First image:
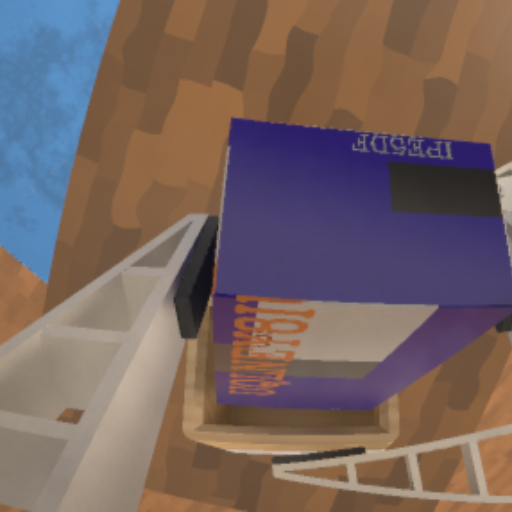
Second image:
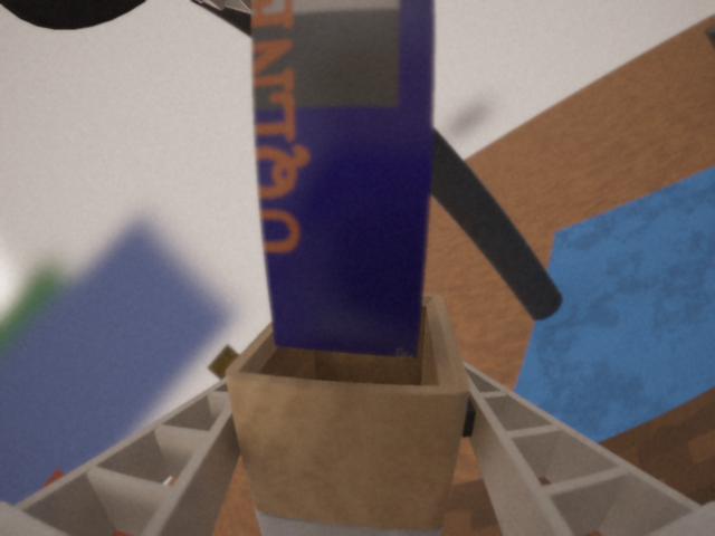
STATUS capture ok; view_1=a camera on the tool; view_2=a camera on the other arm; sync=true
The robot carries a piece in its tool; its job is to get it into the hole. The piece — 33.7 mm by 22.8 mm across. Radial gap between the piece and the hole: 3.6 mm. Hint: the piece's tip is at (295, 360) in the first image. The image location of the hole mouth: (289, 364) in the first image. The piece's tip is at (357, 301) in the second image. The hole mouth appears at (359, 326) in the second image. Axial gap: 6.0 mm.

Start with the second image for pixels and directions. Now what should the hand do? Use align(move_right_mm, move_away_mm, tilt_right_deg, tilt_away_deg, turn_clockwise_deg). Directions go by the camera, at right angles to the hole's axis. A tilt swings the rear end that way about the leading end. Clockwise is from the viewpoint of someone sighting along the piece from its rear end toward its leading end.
align(0.3, 1.7, 0, 12, 0)

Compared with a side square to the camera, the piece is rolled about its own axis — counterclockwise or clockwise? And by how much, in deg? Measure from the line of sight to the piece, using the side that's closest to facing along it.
7° clockwise

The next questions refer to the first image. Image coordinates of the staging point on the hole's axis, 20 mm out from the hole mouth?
(280, 345)

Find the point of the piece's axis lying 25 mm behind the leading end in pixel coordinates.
(310, 330)

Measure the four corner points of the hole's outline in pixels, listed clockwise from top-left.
(208, 303), (374, 304), (380, 425), (200, 422)

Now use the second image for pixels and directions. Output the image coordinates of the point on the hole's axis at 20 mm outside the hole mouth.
(359, 229)

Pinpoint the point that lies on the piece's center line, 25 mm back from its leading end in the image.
(357, 173)

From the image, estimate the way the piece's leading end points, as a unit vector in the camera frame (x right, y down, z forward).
[0.00, 0.91, 0.41]

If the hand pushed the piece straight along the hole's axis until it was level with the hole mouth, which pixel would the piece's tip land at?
(357, 329)

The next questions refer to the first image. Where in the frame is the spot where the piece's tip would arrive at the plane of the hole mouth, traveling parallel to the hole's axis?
(297, 365)

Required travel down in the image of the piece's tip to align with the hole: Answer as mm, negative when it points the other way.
-0.1
